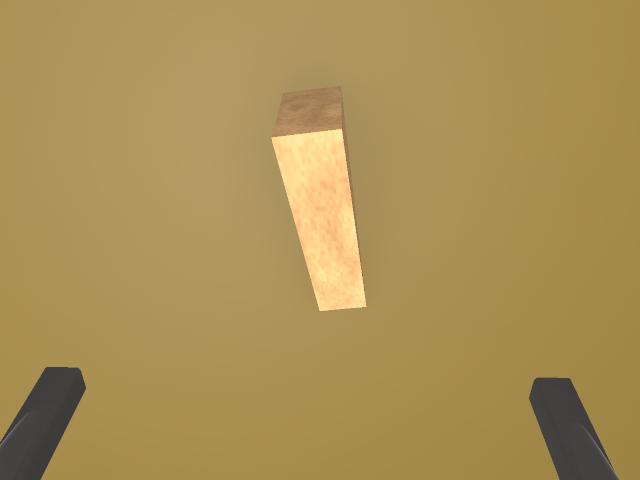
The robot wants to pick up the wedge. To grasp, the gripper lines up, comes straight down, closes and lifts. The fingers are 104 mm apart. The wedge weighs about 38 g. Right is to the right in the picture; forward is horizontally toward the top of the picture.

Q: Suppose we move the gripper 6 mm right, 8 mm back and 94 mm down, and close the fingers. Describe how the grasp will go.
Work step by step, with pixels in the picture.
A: Open fingertips: [196, 212] and [469, 216]
Their height above the table: 33 mm
Way in: clear.
The fingers overlap it by 1 mm from their tips.
They meet a corner or a slope.
That's too steep for friction to hold.
Answer: It slips out of the fingers as they lift.

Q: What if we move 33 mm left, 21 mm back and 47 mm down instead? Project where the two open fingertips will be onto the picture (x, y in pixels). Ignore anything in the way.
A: [53, 317] and [372, 323]
